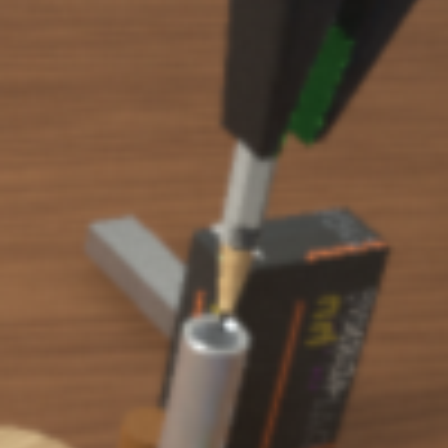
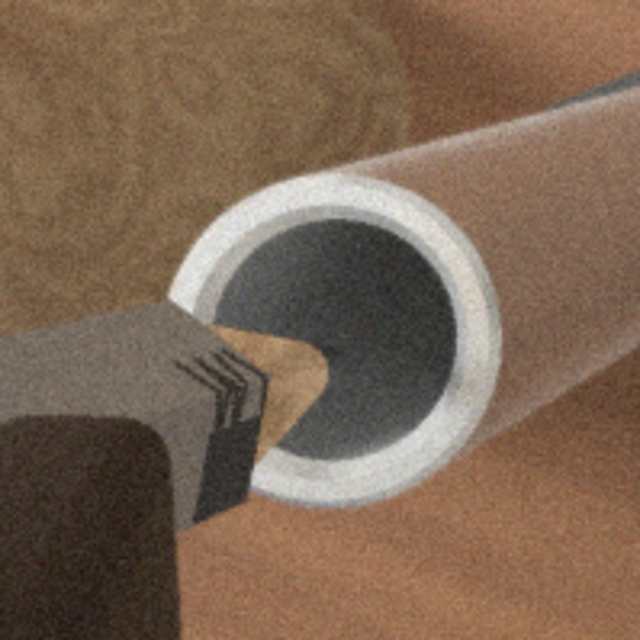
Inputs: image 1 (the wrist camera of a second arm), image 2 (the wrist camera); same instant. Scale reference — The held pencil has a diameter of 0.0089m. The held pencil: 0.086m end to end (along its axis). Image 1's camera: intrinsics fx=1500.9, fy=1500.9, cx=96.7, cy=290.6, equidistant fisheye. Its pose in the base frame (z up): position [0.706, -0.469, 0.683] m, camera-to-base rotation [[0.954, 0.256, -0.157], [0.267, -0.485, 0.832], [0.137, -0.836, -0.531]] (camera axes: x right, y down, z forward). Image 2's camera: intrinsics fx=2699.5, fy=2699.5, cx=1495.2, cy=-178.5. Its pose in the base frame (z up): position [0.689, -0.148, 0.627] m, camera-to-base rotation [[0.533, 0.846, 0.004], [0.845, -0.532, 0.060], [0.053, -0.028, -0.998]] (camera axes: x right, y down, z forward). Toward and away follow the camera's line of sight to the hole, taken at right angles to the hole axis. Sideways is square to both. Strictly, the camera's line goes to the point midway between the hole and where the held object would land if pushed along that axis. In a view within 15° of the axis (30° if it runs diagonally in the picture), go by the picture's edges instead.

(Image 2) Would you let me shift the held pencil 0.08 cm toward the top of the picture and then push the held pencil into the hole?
Not yet. Swing the held pencil's rear end 4.6° to the far side, pivoting on its leading end. Then make that move, and slide it straight in.
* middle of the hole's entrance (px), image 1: [216, 333]
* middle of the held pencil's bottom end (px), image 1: [221, 330]
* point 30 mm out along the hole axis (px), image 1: [242, 214]
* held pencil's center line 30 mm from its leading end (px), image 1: [246, 204]
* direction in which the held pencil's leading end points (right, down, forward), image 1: [-0.14, 0.88, 0.46]
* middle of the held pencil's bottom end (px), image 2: [334, 360]
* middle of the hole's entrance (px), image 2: [328, 342]
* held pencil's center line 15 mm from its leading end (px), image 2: [210, 403]
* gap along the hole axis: 0.11 cm
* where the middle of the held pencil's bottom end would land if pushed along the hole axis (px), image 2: [343, 356]
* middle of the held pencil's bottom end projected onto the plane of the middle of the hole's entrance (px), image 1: [220, 334]
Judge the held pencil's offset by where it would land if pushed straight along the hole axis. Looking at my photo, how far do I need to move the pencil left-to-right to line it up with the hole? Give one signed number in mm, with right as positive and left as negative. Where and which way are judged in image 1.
-0.9 mm
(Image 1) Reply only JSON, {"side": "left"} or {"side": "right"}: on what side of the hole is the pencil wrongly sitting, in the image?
{"side": "right"}
